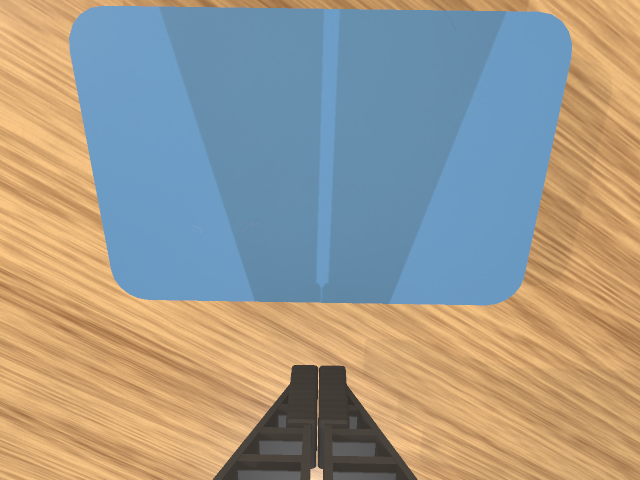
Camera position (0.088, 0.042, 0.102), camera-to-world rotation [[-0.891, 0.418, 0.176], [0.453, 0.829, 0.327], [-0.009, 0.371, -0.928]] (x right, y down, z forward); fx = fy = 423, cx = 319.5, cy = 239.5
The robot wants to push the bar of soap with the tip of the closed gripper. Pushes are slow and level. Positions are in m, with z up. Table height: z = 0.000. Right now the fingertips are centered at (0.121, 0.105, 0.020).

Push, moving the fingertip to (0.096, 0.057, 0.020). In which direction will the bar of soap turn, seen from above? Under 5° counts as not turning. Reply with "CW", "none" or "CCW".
none

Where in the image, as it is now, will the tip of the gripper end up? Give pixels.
(322, 167)

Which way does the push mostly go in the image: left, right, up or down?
up
